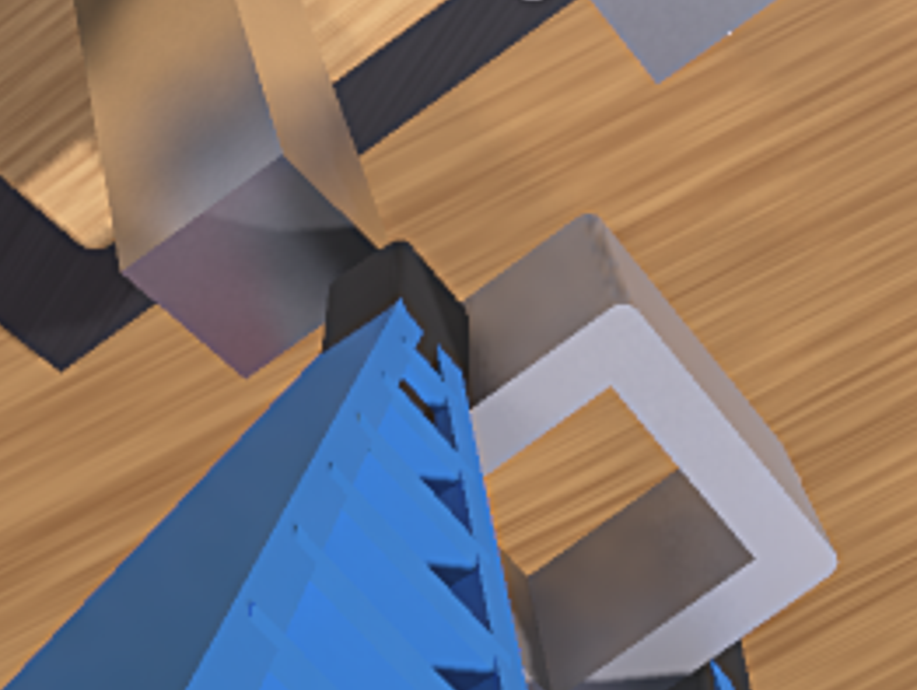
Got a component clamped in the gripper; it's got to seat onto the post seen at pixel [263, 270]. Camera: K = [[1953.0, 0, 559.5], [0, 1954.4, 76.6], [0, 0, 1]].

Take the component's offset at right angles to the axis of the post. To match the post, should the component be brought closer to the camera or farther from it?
Closer
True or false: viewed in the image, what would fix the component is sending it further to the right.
False
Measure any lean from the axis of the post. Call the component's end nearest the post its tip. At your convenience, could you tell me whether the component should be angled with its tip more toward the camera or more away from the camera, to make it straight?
Toward
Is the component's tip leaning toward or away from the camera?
It's leaning away from the camera.
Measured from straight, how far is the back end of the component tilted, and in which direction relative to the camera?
16°, toward the camera
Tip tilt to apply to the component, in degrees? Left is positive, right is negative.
+5°
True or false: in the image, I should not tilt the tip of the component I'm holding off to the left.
False
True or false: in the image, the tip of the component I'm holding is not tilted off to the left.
True
